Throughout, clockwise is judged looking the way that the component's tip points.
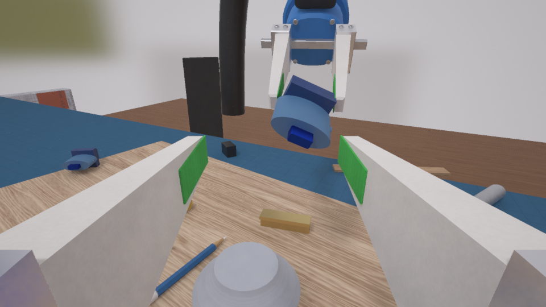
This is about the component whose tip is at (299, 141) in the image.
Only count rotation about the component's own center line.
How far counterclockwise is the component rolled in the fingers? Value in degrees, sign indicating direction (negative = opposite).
24
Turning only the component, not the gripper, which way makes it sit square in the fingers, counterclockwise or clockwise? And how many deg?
Clockwise, 24°
